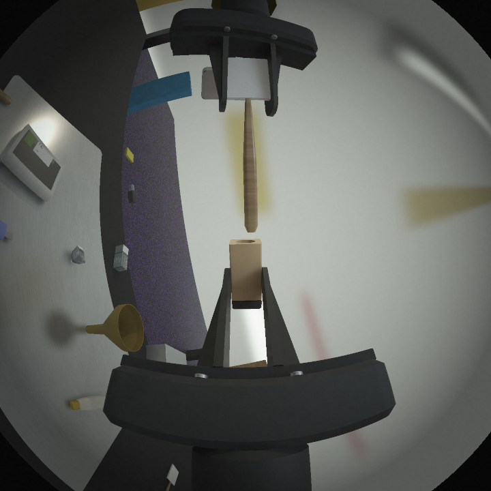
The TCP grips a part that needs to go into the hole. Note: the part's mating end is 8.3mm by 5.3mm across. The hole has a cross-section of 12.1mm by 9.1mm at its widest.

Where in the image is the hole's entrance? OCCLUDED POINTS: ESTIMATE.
(245, 241)

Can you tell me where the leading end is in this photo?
(251, 232)

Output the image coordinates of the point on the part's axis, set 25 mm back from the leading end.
(250, 191)

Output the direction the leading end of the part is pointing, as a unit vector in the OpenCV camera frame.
[0.02, 0.98, 0.21]

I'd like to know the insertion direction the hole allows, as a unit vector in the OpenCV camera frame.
[0.02, 0.98, 0.21]

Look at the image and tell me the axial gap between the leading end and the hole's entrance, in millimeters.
5

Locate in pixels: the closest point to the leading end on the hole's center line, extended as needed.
(245, 232)

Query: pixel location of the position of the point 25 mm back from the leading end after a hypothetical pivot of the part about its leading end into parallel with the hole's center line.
(250, 191)

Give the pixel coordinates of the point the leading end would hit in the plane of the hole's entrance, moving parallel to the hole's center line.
(251, 240)

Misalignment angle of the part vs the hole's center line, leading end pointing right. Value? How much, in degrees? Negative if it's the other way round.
0

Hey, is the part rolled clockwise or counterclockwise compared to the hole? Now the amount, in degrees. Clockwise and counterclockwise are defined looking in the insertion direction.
Can't tell exactly from this view: somewhere between 0 deg and 36 deg counterclockwise. A closer look or another angle would help.

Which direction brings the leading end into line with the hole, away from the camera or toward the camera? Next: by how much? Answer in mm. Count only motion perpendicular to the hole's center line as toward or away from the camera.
Can't tell exactly from this view: somewhere between 5 mm toward and 9 mm away. A closer look or another angle would help.

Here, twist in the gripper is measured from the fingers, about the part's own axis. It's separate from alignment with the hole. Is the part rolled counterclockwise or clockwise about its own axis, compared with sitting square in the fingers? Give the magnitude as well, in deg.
Can't tell exactly from this view: probably between 16 deg clockwise and 19 deg counterclockwise. I'd look again from closer, or from another side.

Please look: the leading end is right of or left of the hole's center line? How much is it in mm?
4 mm right

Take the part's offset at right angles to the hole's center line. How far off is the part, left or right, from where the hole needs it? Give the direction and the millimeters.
4 mm right
